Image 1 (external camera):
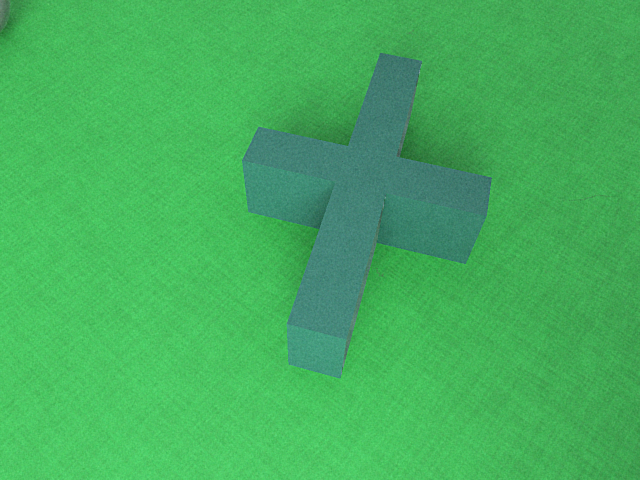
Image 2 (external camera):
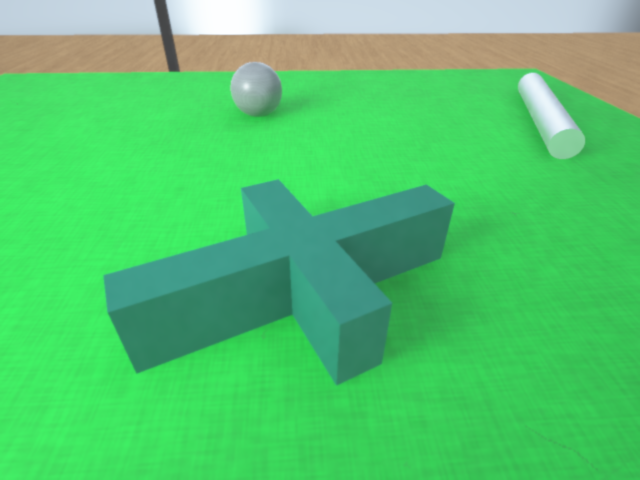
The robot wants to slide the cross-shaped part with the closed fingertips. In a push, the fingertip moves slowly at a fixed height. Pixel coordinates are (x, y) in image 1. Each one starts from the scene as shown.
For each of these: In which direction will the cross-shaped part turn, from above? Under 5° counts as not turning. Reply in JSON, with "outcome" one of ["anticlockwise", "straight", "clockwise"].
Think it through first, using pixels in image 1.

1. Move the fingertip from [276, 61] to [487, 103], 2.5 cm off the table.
Center of mass: [362, 195]
Looking along the push, its line passes 5.5 cm left of the center of mass.
Pushing on the left turns it clockwise.
Answer: {"outcome": "clockwise"}

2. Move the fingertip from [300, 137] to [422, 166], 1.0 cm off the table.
Center of mass: [362, 195]
Looking along the push, its line passes 2.7 cm left of the center of mass.
Pushing on the left turns it clockwise.
Answer: {"outcome": "clockwise"}
